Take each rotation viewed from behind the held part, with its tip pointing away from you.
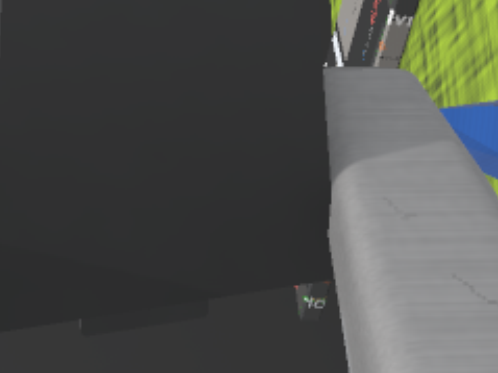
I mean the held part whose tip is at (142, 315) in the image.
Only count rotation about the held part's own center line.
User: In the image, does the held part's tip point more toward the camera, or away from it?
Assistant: away
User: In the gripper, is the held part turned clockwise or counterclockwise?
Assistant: counterclockwise
